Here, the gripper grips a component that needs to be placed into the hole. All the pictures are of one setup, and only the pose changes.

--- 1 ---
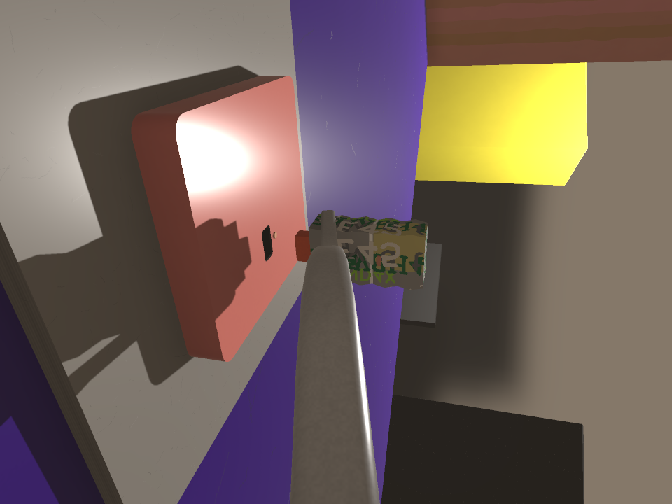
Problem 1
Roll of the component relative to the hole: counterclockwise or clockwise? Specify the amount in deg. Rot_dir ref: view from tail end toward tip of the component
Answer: 0°
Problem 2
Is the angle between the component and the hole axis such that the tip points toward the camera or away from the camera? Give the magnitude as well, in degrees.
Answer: 0°
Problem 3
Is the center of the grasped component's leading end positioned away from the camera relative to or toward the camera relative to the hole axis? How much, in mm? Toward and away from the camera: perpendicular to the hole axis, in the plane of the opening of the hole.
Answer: 0 mm
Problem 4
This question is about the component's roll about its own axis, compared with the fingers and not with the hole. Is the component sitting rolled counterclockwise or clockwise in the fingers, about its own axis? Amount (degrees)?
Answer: 0°

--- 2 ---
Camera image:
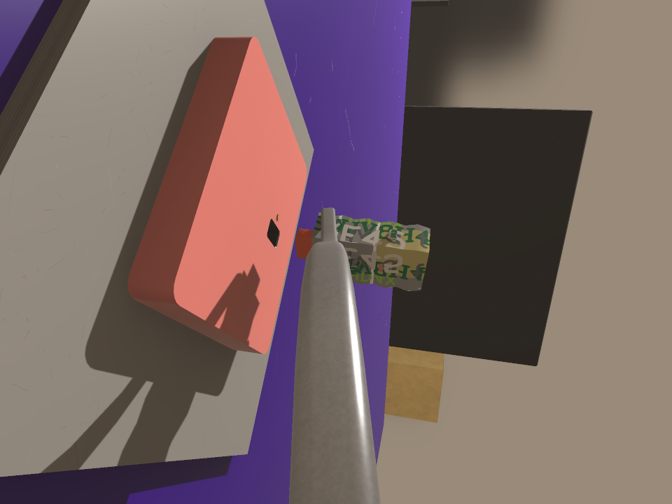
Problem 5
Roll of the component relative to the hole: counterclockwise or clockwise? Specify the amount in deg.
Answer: 22° clockwise
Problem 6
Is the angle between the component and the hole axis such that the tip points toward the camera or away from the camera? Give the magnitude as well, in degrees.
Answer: 5° toward
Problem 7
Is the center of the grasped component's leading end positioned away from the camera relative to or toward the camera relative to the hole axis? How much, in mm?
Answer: 4 mm toward
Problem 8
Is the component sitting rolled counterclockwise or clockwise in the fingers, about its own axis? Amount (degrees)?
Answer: 17° counterclockwise

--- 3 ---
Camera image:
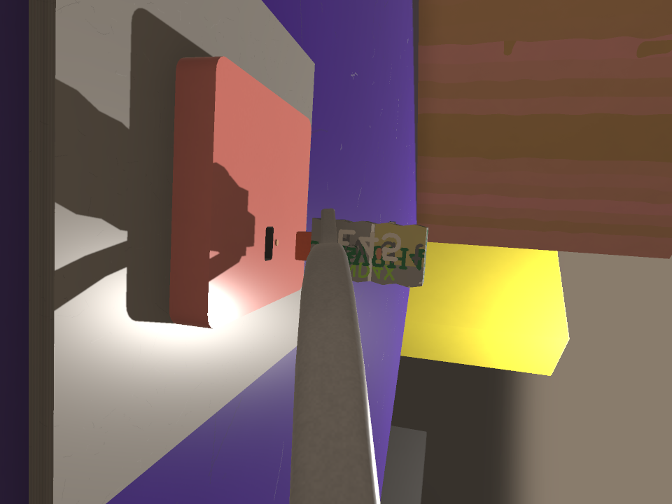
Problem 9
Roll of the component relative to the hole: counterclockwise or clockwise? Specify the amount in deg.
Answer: 0°
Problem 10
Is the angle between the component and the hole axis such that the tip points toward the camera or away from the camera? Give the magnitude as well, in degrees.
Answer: 0°
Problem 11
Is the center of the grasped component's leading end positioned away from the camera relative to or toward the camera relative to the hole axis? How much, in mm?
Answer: 0 mm
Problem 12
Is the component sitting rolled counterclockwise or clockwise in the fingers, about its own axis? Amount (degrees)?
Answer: 24° clockwise

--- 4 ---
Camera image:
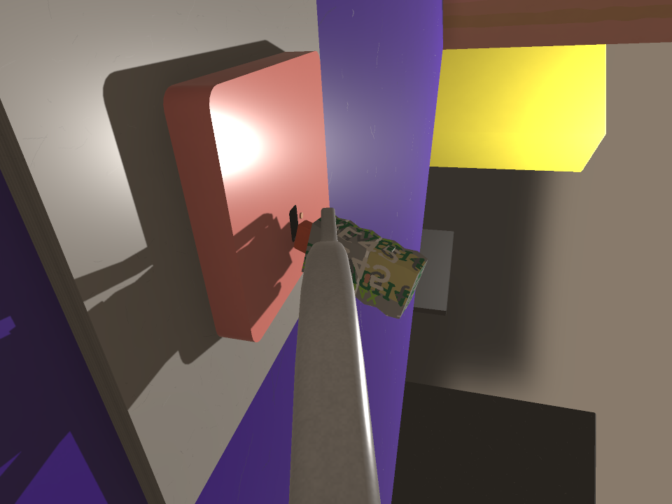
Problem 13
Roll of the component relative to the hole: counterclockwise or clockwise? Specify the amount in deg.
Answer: 2° clockwise
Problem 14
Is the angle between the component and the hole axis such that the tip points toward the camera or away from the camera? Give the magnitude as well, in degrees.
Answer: 3° away
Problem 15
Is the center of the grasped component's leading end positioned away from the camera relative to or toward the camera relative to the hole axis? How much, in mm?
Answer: 1 mm away
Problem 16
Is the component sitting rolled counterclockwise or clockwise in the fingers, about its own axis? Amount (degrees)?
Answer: 2° clockwise

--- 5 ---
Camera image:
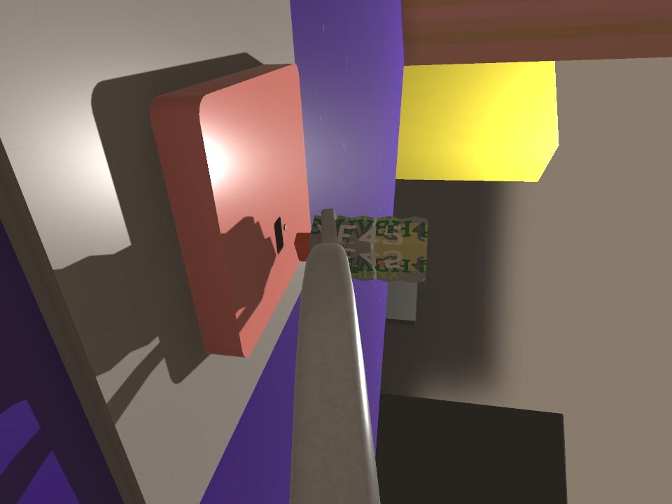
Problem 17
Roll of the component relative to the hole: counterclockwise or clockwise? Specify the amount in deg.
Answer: 22° counterclockwise
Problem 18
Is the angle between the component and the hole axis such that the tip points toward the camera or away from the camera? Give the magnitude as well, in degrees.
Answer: 0°
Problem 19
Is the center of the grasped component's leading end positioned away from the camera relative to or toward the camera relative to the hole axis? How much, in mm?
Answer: 2 mm away
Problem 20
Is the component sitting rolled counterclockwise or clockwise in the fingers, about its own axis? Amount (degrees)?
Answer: 22° counterclockwise

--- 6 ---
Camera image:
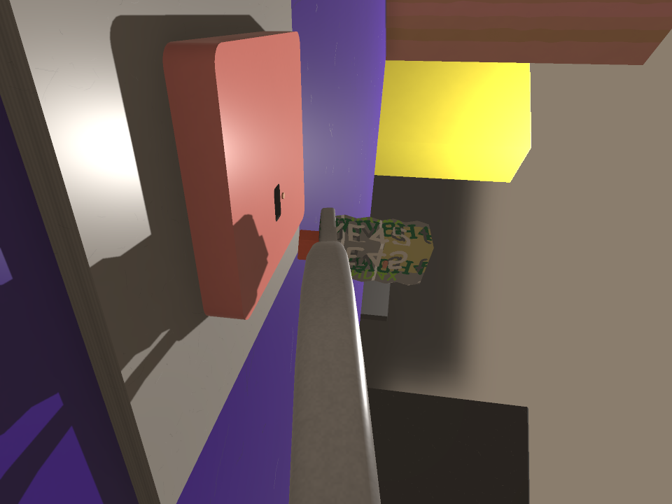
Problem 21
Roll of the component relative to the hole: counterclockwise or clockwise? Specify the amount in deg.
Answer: 18° counterclockwise
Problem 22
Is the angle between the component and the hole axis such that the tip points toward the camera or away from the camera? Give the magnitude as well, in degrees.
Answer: 12° toward
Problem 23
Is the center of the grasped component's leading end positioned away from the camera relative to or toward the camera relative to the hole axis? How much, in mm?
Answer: 1 mm toward
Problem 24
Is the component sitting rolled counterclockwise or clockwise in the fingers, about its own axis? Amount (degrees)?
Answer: 19° counterclockwise

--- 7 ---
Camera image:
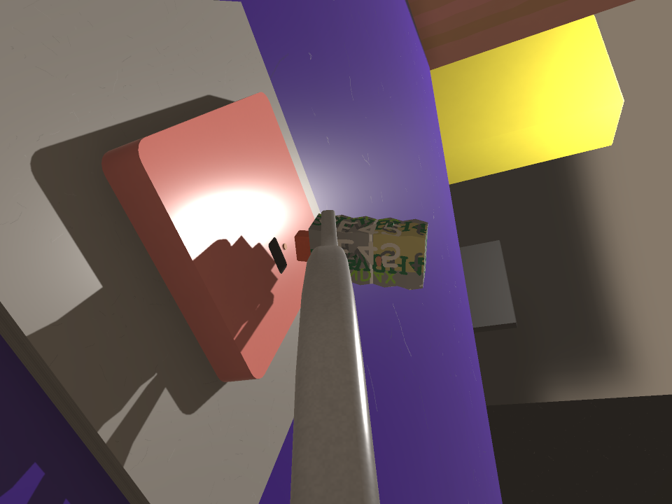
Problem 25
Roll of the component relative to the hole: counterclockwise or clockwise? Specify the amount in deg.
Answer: 2° counterclockwise
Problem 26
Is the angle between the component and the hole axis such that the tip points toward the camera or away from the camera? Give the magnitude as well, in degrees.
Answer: 6° toward
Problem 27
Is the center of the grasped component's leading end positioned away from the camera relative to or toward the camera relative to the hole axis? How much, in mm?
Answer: 2 mm away
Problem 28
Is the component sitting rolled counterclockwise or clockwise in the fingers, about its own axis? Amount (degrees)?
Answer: 2° counterclockwise

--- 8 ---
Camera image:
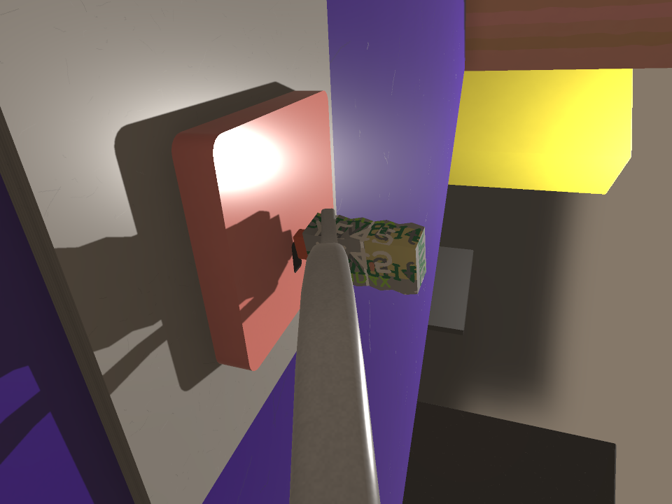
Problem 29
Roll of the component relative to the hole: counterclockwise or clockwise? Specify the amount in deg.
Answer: 12° counterclockwise
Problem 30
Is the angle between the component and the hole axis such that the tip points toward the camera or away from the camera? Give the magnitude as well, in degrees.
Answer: 5° away
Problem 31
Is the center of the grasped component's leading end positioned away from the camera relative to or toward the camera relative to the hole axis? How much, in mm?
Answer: 4 mm toward
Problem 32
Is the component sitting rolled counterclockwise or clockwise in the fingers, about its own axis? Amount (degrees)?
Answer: 12° counterclockwise
